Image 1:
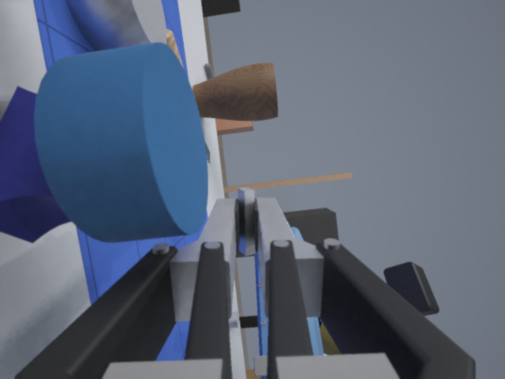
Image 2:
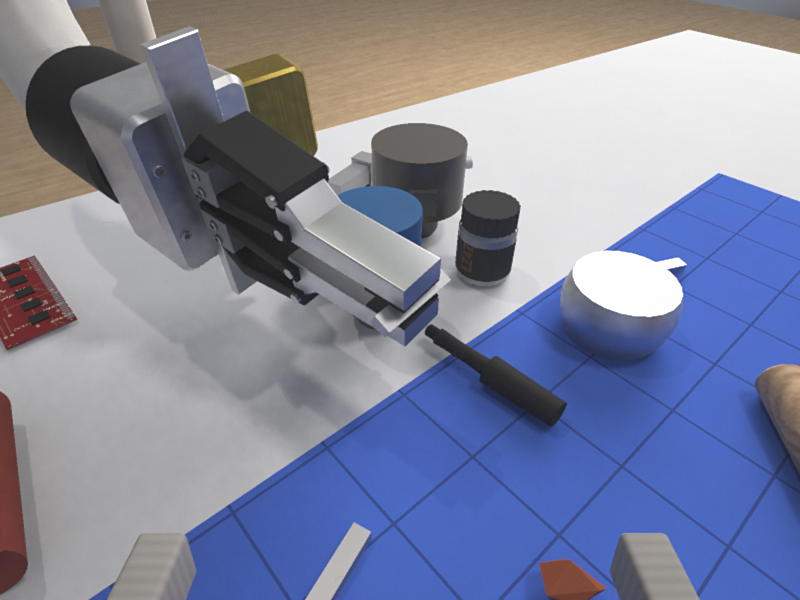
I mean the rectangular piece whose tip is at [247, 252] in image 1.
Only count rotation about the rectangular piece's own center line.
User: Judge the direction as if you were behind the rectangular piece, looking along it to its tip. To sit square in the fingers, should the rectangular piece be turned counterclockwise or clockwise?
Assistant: clockwise
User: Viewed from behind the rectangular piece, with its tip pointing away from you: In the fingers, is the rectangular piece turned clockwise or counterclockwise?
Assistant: counterclockwise
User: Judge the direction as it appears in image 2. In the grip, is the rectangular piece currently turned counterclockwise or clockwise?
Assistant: clockwise
